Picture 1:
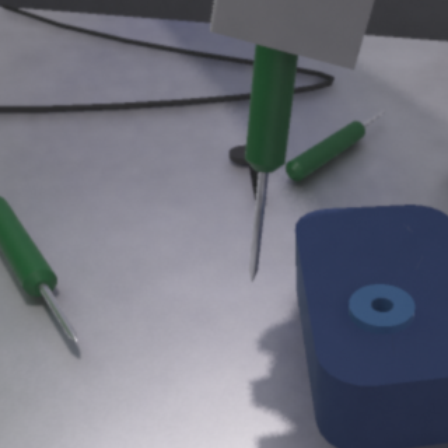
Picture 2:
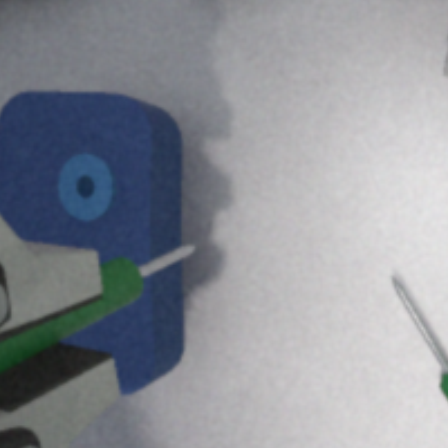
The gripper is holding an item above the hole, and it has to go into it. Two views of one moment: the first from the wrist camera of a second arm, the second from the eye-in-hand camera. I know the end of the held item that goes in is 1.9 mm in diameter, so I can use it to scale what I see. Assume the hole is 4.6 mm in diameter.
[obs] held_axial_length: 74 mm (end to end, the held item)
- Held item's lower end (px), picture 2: (194, 246)
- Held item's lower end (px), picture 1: (251, 282)
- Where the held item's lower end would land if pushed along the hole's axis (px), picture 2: (195, 246)
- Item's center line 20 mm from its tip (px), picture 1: (261, 191)
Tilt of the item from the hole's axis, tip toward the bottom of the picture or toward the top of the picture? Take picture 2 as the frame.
Up
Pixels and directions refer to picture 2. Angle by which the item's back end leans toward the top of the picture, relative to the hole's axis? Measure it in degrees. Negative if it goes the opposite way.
-9
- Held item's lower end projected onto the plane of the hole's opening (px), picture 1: (252, 282)
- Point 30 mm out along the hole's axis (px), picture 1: (393, 172)
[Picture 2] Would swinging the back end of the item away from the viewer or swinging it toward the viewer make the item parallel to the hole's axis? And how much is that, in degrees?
10° toward
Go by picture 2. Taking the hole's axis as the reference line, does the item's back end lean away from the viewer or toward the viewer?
Away
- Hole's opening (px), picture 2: (85, 187)
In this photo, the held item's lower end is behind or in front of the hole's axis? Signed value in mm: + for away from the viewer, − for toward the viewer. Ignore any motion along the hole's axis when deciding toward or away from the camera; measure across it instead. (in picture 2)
-24.7
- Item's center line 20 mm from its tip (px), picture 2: (143, 270)
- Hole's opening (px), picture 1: (382, 304)
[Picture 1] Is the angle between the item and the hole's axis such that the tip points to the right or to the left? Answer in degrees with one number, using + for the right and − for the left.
-8
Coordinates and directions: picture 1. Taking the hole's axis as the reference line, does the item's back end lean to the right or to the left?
Right
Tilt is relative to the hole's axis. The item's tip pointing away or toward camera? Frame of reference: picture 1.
toward
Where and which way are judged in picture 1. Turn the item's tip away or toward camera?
away
